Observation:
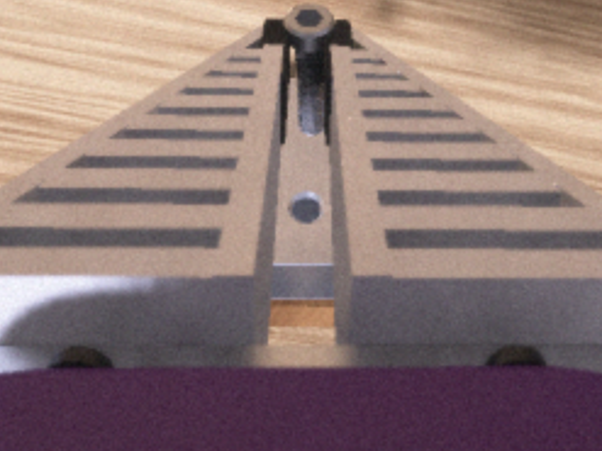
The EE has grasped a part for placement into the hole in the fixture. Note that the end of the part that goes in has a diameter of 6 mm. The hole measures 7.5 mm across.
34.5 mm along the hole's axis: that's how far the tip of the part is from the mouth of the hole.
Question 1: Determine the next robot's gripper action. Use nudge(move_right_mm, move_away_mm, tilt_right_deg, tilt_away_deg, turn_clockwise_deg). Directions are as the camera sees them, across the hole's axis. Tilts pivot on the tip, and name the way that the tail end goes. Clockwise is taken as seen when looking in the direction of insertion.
nudge(-0.8, 0.2, 2, 0, 0)
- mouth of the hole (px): (306, 207)
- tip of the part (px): (312, 125)
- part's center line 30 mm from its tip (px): (309, 24)
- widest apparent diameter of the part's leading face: 26 px
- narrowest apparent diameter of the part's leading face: 21 px
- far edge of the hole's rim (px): (306, 194)
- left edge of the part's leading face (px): (298, 125)
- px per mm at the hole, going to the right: 3.9
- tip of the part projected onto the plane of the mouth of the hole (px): (309, 208)
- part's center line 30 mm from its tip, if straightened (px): (314, 24)
